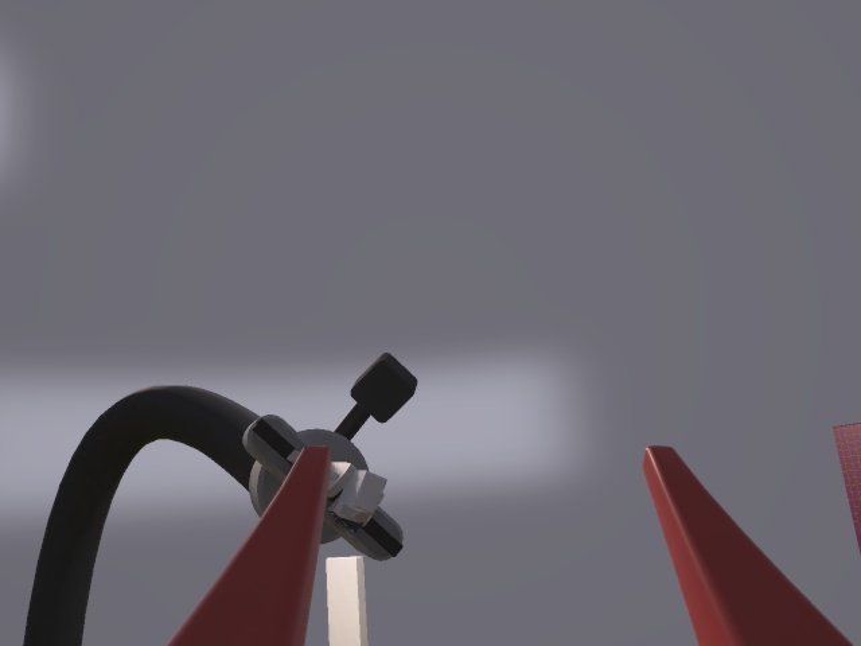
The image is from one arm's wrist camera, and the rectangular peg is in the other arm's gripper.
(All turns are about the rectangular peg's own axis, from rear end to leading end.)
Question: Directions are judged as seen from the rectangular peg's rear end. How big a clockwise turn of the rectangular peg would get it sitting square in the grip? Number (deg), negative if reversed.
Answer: -18.8
